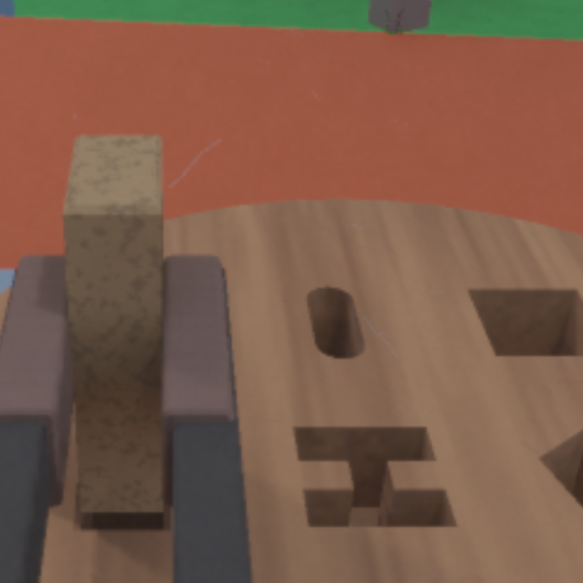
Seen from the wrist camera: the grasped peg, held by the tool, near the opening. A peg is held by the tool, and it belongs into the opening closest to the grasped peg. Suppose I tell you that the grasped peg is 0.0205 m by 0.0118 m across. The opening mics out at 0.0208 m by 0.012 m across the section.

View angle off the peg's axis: 47°
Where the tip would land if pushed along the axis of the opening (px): (124, 474)
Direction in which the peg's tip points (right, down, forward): [0.00, 0.85, 0.53]
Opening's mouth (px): (124, 474)
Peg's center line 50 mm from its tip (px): (115, 172)
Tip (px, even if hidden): (124, 466)
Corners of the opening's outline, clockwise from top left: (89, 428), (164, 428), (163, 525), (80, 525)
